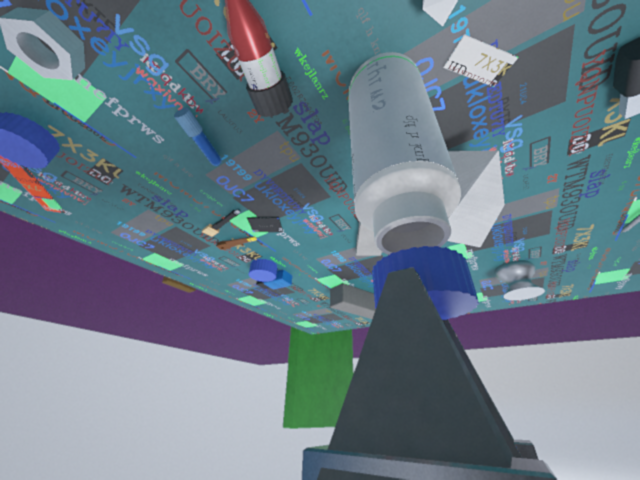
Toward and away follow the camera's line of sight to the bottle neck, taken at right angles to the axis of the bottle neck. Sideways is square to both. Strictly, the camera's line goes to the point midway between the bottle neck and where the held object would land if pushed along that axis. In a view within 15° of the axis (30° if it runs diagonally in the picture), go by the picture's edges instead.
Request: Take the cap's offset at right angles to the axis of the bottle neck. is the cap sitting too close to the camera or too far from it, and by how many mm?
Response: too far from the camera, 8 mm

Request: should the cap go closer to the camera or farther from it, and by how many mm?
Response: closer to the camera, 8 mm

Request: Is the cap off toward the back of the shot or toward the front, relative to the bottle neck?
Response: Toward the back
